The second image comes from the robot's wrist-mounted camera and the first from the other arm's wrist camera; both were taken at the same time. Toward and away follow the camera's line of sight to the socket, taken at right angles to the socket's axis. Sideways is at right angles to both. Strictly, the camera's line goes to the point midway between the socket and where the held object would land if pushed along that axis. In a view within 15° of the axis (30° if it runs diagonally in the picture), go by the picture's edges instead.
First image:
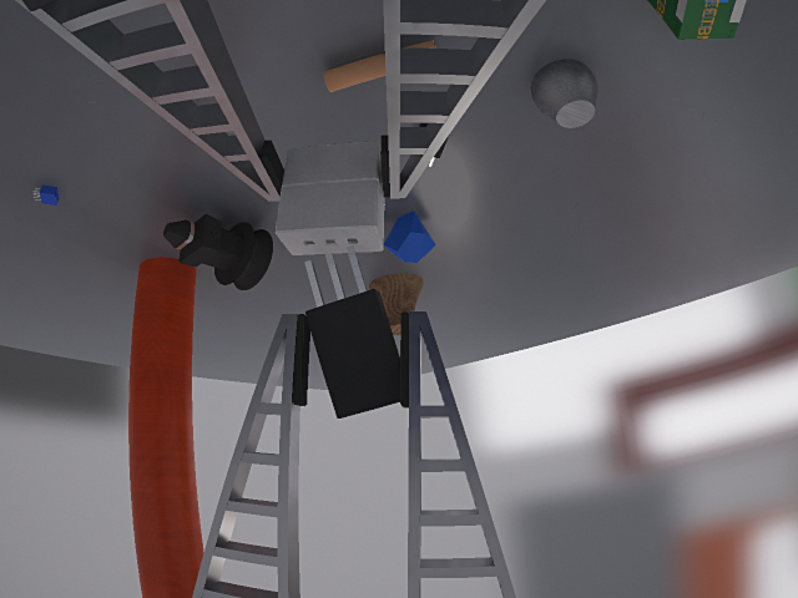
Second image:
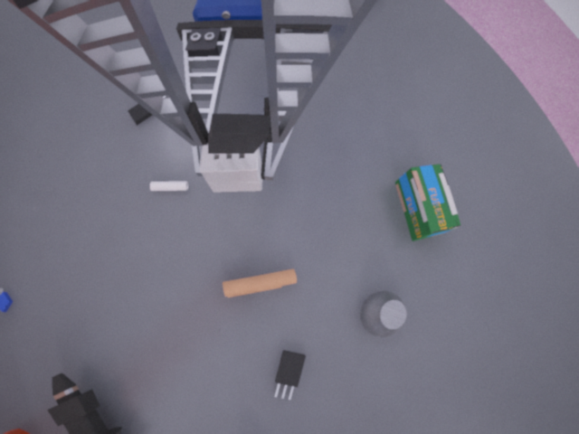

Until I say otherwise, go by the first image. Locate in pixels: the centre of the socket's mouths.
(330, 242)
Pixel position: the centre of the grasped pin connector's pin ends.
(329, 254)
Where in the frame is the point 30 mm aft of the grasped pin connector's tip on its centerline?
(367, 383)
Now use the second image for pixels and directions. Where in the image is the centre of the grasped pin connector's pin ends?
(227, 152)
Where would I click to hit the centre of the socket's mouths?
(228, 156)
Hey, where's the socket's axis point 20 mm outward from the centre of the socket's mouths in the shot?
(219, 130)
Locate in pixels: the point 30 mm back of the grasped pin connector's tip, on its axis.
(238, 129)
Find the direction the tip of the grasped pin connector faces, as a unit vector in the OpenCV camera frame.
[-0.30, 0.03, 0.95]
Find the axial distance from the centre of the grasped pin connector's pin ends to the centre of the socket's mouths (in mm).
3.0 mm
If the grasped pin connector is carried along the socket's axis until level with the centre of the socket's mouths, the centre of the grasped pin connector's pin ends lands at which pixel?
(228, 155)
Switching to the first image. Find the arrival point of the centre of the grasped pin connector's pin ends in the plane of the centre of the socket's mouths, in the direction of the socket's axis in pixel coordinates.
(330, 242)
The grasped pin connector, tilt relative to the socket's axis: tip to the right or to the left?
Left
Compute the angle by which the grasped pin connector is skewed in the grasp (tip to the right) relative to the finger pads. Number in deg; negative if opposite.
-16
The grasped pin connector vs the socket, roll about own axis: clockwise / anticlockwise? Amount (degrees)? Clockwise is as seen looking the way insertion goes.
Anticlockwise, 4°
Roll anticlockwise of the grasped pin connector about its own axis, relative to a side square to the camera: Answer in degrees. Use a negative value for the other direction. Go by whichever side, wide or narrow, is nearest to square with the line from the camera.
+12
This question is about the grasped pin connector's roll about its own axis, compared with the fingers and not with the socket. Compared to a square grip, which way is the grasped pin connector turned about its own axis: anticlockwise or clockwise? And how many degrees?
Anticlockwise, 2°
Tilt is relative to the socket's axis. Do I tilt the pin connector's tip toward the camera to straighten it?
No.
